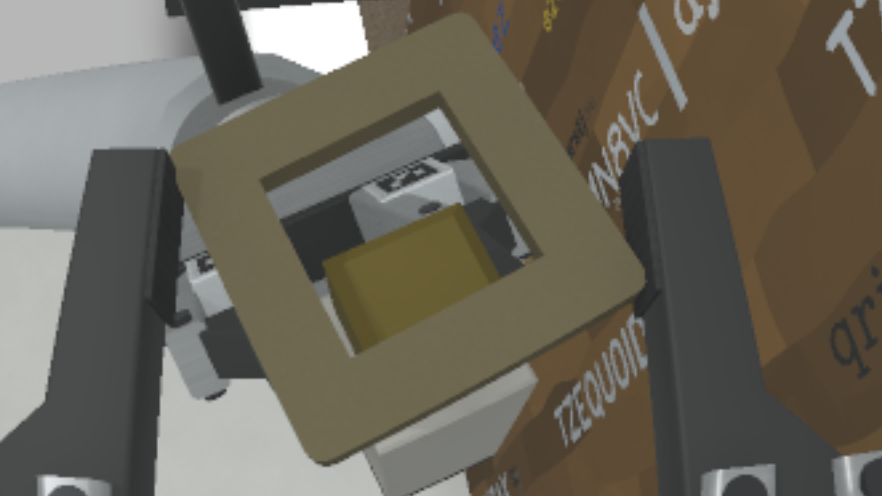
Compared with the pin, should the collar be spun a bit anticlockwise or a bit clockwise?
clockwise

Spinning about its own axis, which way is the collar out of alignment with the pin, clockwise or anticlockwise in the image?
It's out anticlockwise.

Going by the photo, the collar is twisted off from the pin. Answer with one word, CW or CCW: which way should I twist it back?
CW

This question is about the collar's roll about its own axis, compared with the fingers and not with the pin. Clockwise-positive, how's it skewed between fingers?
-27°

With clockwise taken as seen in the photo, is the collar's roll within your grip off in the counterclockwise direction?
Yes

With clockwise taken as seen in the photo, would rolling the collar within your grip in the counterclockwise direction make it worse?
Yes

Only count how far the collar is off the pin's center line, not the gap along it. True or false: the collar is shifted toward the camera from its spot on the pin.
False

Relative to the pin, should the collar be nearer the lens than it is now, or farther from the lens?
Nearer

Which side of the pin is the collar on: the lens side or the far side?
the far side

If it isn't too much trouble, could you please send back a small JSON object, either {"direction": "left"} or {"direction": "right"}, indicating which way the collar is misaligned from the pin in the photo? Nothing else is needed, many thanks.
{"direction": "left"}
